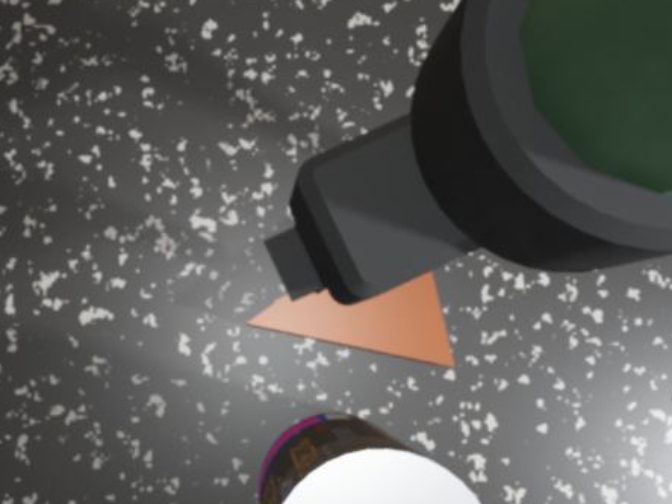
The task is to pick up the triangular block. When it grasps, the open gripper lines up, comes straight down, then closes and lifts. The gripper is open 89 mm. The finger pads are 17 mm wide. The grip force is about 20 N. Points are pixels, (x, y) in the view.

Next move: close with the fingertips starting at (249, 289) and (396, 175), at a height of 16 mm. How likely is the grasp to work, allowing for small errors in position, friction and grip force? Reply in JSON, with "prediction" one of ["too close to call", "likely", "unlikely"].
{"prediction": "unlikely"}
